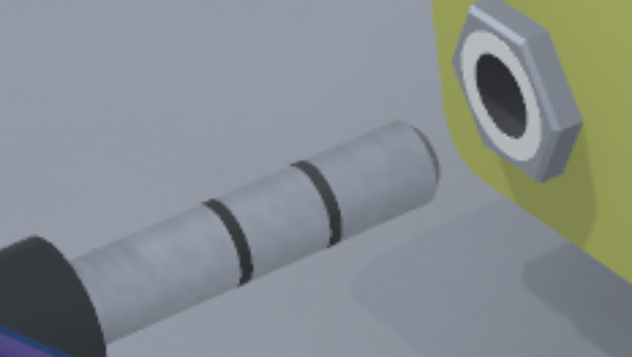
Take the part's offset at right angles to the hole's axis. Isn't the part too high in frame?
No

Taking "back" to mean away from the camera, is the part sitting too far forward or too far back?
too far forward

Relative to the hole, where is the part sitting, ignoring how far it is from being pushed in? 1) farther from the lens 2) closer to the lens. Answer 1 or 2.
2

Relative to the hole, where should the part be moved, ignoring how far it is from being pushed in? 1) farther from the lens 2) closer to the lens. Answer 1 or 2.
1
